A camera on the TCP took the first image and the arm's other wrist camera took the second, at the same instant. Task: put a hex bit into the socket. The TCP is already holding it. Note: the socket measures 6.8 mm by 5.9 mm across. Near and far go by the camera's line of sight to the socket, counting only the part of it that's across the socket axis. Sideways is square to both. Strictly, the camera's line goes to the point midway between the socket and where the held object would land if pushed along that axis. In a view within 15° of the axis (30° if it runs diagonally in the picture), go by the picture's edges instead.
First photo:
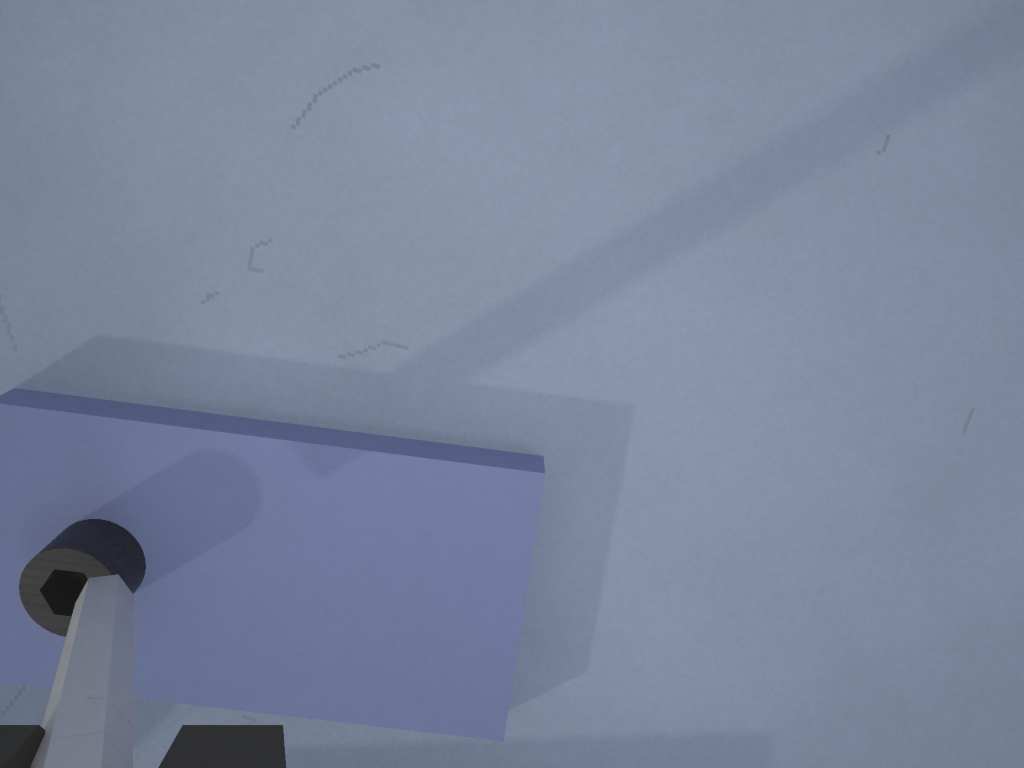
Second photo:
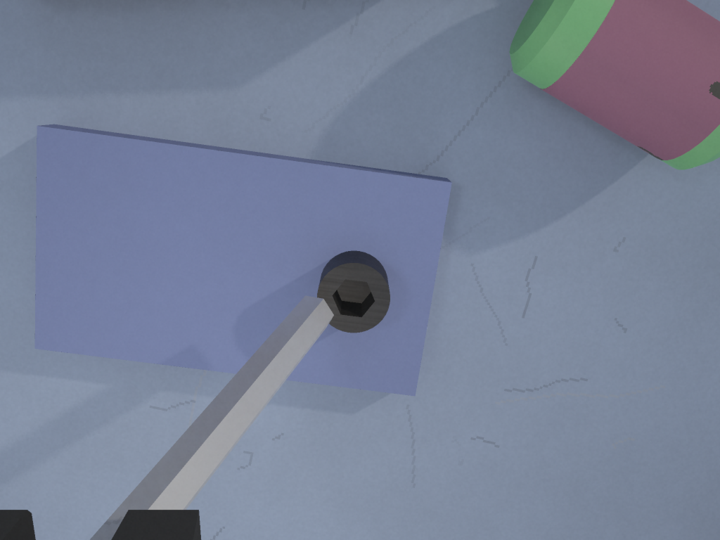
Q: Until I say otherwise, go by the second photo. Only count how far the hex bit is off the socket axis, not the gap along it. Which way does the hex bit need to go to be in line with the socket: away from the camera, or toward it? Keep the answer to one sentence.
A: It needs to go toward the camera.
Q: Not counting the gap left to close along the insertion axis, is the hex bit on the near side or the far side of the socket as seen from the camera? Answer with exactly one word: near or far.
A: far
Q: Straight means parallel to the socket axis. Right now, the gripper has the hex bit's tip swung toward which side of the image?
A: Right
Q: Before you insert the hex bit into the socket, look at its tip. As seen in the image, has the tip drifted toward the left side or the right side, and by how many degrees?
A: The right side, 20.1 degrees
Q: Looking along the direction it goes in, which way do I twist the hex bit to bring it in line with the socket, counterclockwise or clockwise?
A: Twist it 7.7° clockwise.
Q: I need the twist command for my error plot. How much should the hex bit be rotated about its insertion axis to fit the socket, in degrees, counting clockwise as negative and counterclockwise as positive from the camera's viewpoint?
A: -7.7°
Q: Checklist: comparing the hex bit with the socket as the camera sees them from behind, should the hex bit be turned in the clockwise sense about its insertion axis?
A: Yes
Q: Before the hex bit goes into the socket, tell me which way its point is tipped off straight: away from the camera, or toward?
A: Toward
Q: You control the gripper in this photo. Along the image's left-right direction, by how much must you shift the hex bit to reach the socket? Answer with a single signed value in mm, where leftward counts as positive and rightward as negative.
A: -5.4 mm
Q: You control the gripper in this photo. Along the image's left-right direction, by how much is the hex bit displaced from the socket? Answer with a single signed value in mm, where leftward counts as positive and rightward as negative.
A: +5.4 mm
